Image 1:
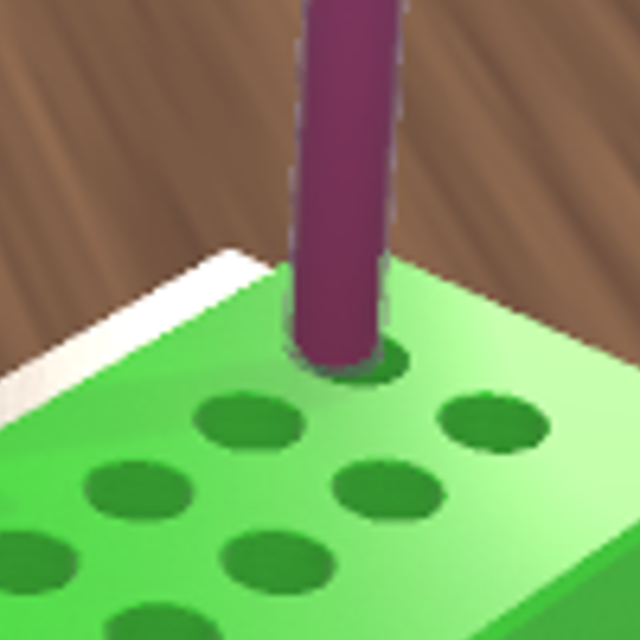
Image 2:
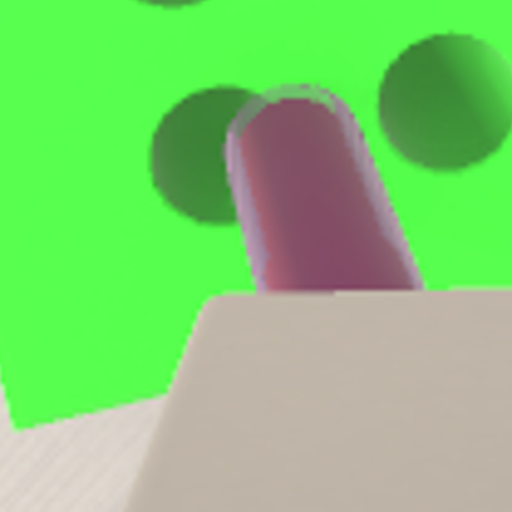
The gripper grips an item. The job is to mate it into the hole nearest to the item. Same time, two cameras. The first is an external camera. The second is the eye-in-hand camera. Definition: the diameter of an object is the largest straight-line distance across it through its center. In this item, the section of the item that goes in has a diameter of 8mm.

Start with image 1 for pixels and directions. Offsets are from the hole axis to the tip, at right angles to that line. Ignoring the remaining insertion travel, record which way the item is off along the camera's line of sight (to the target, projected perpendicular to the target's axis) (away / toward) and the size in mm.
Toward, 4 mm

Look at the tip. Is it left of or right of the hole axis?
left

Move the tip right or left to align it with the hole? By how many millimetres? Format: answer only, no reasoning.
2 mm right

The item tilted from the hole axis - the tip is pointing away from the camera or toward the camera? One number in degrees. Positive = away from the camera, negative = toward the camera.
-1

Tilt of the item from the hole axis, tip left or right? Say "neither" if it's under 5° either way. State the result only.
neither

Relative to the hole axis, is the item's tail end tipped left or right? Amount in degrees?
1° left

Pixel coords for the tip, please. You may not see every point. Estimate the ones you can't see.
(333, 355)

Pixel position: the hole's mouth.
(355, 356)

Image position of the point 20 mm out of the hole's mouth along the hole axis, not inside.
(373, 142)

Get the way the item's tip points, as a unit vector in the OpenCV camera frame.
[0.00, 0.90, 0.43]

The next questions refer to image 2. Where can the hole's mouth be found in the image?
(224, 157)

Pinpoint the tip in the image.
(291, 143)

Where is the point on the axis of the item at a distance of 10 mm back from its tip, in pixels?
(313, 209)

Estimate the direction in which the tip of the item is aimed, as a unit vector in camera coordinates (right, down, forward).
[-0.15, -0.26, 0.96]

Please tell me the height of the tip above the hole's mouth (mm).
2

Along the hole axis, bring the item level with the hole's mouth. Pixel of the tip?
(287, 131)

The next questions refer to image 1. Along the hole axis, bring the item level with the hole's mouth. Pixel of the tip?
(331, 378)
